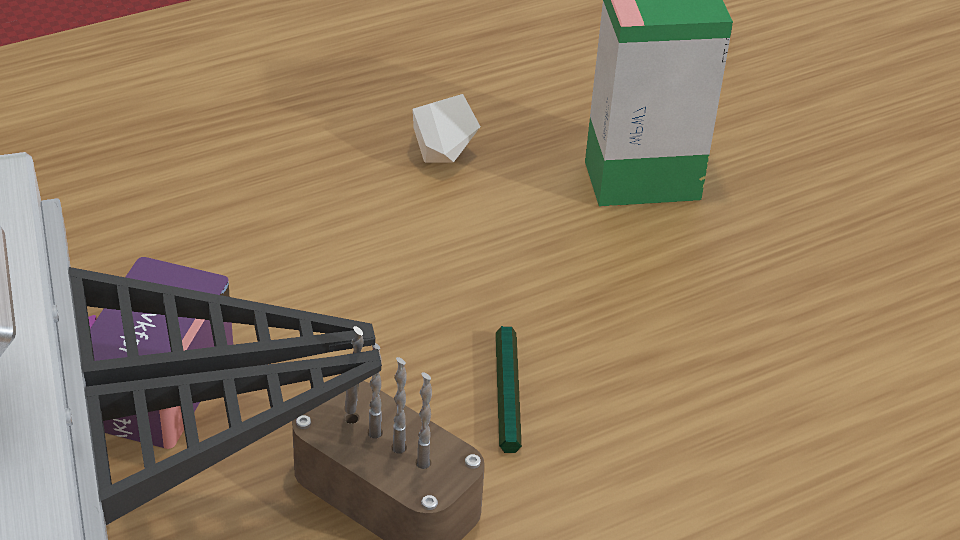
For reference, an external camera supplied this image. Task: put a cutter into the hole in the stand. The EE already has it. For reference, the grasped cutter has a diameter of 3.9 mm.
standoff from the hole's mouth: 2.4 mm
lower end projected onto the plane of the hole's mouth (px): (350, 414)
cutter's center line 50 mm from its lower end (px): (357, 335)
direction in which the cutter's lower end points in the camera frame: [-0.12, 0.52, 0.85]

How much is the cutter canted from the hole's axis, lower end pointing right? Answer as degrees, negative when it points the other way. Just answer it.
-3

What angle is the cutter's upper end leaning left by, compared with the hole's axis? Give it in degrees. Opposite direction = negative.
-3

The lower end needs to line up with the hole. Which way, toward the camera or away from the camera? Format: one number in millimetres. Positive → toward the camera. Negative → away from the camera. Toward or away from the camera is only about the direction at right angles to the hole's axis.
1.5

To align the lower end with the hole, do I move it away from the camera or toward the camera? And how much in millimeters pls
toward, 1.5 mm

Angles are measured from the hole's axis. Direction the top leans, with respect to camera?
Toward the camera.
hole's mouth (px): (351, 417)
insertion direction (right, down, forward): [-0.05, 0.74, 0.67]
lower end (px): (350, 409)
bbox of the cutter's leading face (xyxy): [344, 404, 356, 414]
